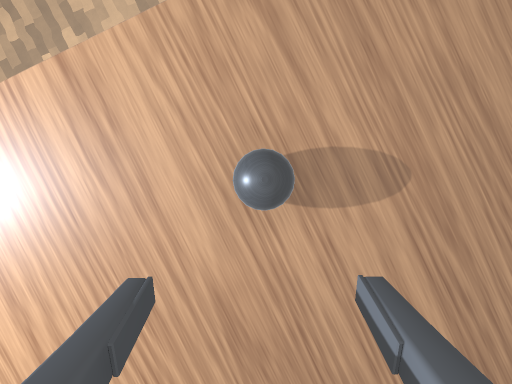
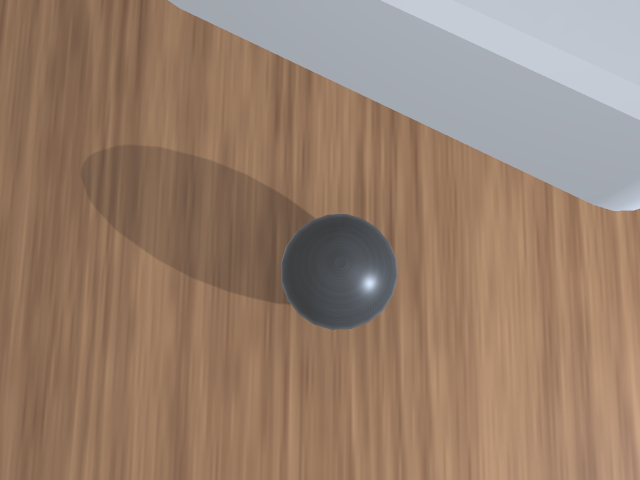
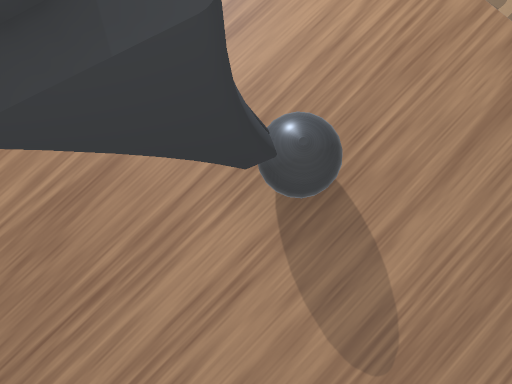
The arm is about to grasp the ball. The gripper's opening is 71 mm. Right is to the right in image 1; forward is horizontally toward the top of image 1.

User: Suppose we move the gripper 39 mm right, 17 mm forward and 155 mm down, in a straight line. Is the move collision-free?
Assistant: No.

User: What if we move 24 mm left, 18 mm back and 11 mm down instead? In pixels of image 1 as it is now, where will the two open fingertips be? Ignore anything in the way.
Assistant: (101, 325) and (283, 324)

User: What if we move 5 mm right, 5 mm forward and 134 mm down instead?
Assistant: (217, 222) and (305, 222)
